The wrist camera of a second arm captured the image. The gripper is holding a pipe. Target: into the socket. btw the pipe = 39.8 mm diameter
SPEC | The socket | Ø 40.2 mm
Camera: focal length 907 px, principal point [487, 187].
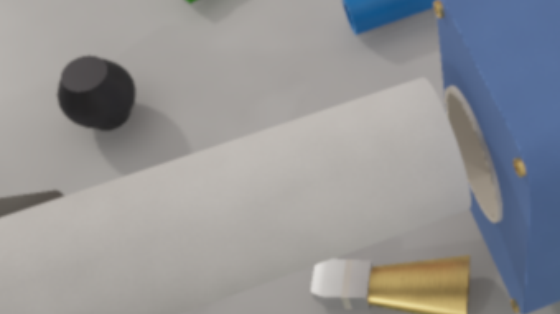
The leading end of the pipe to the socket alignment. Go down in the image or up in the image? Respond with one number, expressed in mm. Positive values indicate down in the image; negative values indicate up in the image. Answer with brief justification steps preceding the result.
Tip at [445, 143], socket at [470, 155]
Gap along the axis ≈ 8.8 mm
Pushed straight in, it lands at [473, 133]
Its miss has a component of 19.5 px up in the image
Scale that way ≈ 3.38 px/mm
Offset = 19.5 / 3.38 = 5.8 mm
Answer: +5.8
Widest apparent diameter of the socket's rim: 131 px
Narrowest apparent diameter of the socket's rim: 23 px
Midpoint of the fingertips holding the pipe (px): [78, 268]
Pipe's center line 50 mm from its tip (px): [275, 202]
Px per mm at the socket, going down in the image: 3.3
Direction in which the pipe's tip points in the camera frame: [0.92, -0.33, 0.18]
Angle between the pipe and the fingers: 0°
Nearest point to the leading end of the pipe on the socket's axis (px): [443, 165]
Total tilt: 0°
